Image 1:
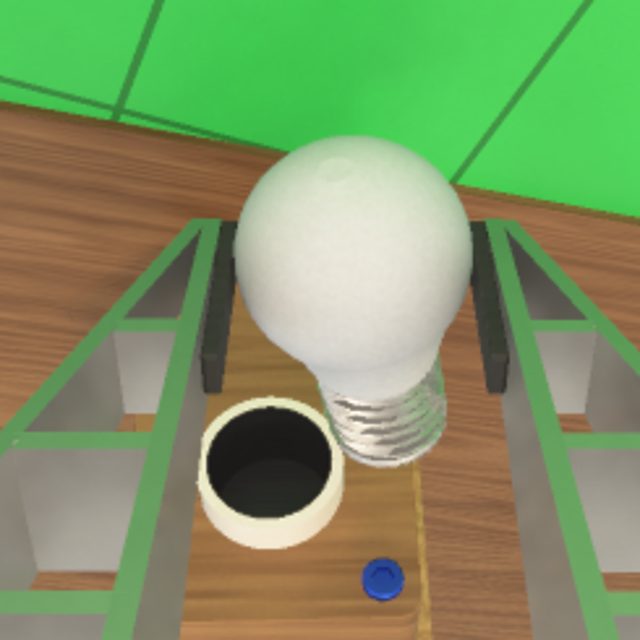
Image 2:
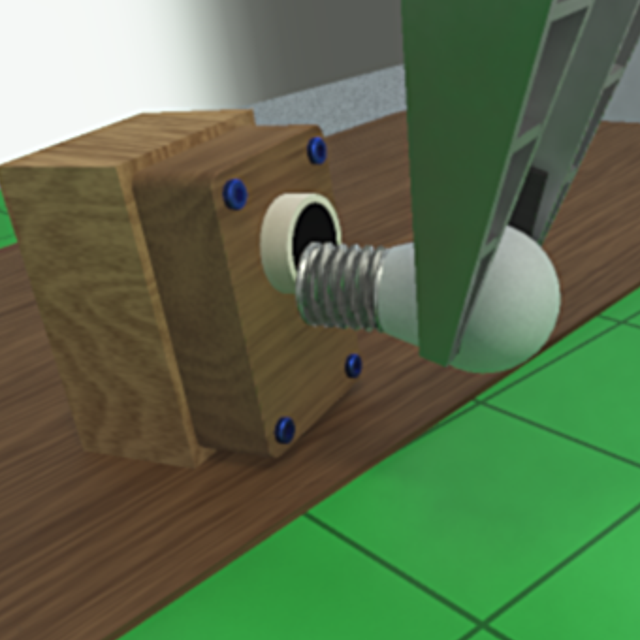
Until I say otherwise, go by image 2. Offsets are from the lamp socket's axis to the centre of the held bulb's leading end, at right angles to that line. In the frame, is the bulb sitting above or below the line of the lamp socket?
Below
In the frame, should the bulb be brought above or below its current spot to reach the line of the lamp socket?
Above
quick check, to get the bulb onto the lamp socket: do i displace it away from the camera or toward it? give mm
away from the camera, 15.4 mm
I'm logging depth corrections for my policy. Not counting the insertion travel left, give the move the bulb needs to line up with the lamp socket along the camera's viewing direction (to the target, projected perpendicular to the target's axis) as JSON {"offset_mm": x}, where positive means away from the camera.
{"offset_mm": 15.4}
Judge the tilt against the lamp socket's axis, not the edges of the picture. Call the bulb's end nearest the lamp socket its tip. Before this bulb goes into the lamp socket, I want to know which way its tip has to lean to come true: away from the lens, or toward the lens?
Away from the lens
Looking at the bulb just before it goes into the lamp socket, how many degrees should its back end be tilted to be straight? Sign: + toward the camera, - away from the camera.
+10°
